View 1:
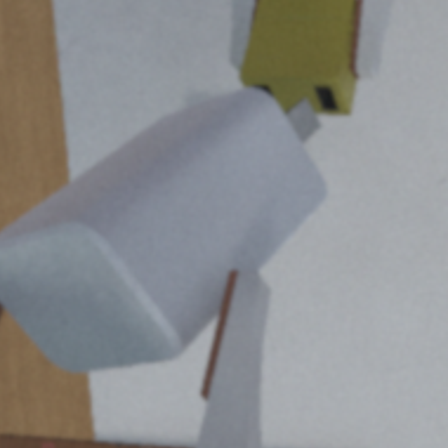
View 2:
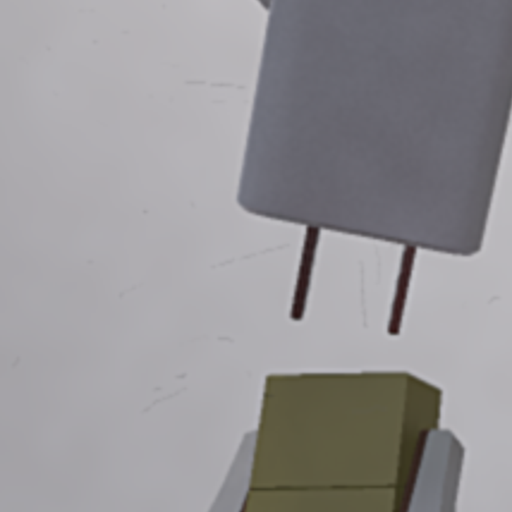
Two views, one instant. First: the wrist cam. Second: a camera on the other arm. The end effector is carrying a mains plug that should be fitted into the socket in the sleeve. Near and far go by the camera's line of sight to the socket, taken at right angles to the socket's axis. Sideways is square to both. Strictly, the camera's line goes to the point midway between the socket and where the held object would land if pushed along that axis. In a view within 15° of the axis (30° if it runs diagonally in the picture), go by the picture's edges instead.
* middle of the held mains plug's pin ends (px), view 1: (288, 119)
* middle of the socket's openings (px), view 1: (296, 98)
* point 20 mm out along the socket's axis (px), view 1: (278, 180)
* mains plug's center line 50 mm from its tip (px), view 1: (109, 274)
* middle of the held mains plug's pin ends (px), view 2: (346, 322)
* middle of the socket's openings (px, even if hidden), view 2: (358, 381)
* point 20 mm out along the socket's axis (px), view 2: (374, 256)
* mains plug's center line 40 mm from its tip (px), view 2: (399, 55)
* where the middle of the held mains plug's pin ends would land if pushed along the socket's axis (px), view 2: (339, 376)
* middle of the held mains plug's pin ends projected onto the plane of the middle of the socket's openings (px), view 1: (295, 86)

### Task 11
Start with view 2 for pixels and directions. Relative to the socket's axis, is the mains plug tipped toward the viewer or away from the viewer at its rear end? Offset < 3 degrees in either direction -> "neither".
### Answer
toward

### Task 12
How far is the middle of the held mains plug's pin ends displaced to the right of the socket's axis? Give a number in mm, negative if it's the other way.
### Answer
-2.6

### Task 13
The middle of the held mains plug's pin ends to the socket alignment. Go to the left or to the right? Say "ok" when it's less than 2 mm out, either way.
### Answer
right

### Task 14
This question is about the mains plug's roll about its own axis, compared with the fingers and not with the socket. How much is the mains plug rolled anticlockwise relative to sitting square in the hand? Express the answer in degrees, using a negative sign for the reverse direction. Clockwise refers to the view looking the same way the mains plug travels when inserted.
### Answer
25.0

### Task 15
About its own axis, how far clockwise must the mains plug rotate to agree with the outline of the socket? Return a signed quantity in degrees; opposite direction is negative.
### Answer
28.7

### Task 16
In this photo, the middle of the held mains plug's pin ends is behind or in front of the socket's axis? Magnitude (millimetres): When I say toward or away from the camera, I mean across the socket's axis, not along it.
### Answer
in front, 2.9 mm

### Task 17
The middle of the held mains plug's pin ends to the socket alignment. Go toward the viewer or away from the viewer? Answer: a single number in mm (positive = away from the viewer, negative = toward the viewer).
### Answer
2.9

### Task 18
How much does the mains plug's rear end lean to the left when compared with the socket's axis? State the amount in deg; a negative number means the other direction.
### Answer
-3.5

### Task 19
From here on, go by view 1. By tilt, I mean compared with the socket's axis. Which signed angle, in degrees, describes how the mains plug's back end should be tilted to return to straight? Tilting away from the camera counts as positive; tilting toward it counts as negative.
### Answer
+17.3°
